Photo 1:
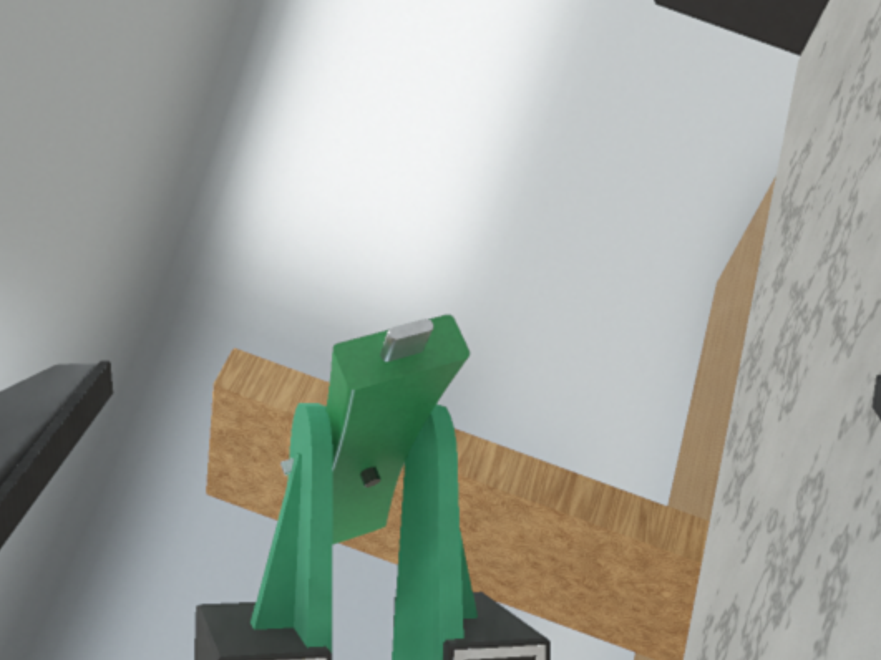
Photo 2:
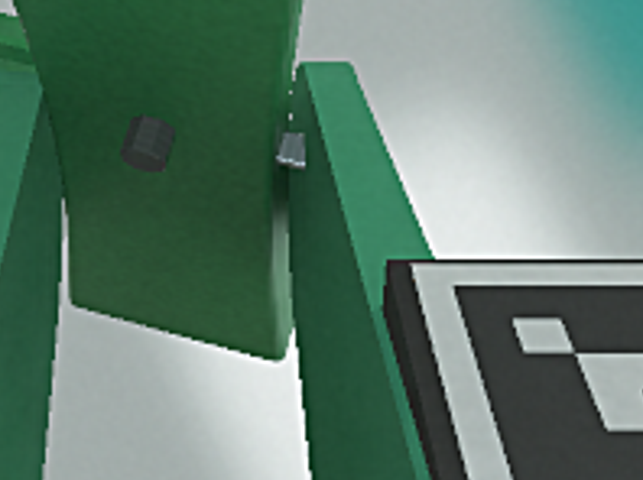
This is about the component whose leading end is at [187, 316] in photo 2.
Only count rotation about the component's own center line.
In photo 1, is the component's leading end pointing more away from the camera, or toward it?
Toward

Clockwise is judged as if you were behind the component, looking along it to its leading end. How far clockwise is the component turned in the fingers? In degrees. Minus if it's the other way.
16

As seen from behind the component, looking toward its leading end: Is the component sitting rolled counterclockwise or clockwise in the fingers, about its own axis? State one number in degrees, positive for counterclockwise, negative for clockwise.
-16

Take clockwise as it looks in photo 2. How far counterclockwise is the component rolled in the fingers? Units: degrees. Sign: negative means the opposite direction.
-16

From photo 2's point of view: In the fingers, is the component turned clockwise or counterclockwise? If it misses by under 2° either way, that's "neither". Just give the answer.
Clockwise
